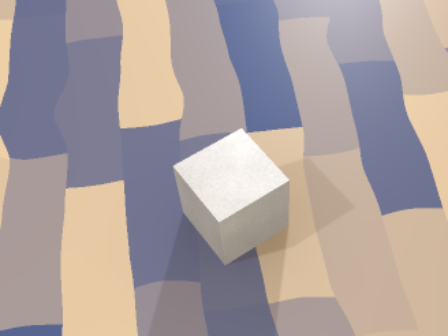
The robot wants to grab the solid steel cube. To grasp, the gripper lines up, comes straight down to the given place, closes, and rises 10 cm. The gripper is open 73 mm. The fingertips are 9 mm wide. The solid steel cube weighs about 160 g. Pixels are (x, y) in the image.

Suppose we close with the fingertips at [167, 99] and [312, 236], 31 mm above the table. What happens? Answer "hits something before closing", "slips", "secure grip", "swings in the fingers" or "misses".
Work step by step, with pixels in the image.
Way in: clear.
Between the pads: nothing. They close 4 mm short of it.
Answer: misses
